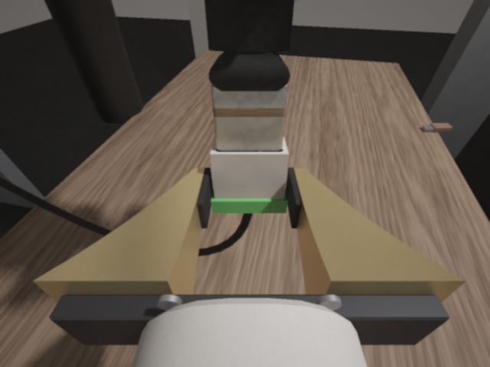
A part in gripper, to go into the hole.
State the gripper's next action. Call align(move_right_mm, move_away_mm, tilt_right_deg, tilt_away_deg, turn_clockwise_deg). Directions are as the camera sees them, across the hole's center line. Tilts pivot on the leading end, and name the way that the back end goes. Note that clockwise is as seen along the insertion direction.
align(0.0, 0.0, 0, 0, 0)
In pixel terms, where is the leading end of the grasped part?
(249, 144)
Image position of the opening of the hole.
(249, 145)
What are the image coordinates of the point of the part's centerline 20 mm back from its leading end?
(249, 95)
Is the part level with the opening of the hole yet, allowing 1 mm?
Yes
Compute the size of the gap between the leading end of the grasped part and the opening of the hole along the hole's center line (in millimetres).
0.2
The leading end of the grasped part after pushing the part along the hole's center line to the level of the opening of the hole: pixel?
(249, 145)
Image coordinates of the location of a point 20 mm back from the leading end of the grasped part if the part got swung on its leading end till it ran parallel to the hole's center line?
(249, 95)
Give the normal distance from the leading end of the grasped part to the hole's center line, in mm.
0.0
